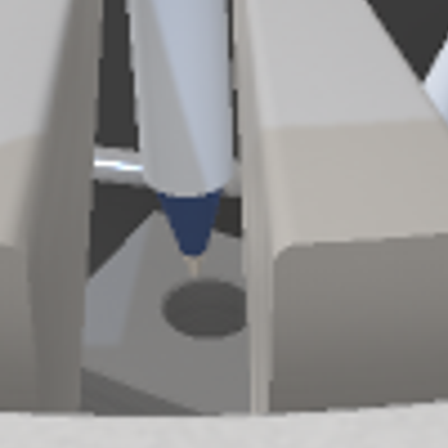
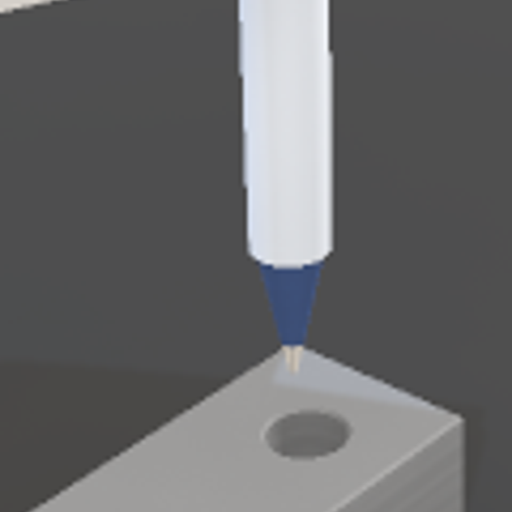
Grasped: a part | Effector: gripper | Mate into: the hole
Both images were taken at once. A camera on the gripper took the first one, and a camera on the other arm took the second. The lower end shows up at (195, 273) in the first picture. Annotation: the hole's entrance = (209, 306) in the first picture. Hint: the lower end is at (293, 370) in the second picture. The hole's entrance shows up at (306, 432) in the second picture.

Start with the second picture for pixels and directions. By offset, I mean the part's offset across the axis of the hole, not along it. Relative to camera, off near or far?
Far
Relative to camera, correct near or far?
Near
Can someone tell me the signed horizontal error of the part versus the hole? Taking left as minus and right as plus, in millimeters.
-1.3 mm
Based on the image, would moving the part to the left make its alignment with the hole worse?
Yes
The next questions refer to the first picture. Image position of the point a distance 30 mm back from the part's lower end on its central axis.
(182, 84)
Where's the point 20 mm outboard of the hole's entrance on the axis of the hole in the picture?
(208, 194)
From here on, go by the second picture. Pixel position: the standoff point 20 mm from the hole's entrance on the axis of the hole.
(300, 296)
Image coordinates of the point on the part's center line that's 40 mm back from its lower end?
(285, 69)
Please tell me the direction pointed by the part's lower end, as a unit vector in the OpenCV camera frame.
[0.05, 0.79, 0.62]
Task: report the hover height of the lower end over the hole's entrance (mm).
8.1 mm
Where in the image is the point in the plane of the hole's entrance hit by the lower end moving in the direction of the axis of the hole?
(295, 423)
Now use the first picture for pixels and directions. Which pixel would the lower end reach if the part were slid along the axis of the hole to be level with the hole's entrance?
(195, 316)
